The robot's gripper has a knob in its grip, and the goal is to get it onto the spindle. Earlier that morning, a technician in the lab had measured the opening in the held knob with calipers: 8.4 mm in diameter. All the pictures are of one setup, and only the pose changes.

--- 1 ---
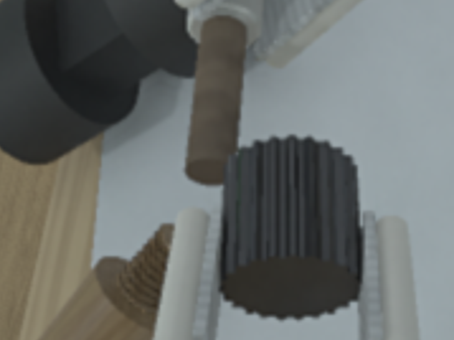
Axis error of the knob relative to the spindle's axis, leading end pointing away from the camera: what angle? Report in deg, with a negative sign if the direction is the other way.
0
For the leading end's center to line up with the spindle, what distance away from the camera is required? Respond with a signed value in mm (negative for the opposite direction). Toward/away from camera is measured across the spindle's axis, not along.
3.8
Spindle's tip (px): [210, 172]
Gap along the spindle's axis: 1.5 mm

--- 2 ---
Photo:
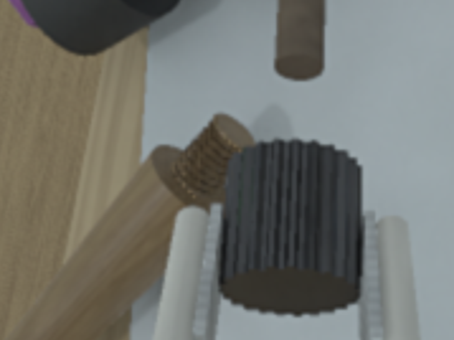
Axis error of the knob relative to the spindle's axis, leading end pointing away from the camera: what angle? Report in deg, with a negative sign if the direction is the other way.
0
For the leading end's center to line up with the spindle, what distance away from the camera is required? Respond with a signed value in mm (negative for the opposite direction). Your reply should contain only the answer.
0.0
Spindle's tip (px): [299, 68]
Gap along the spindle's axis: 18.3 mm

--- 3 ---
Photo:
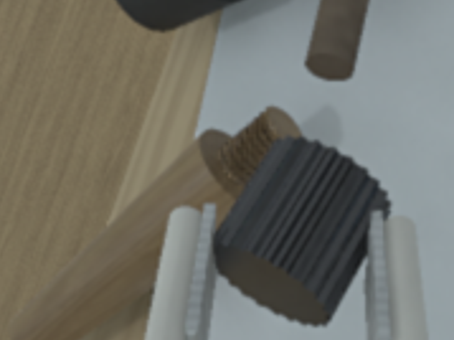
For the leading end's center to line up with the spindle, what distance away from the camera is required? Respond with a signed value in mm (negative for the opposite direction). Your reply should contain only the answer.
-0.7
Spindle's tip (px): [329, 67]
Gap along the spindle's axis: 18.8 mm
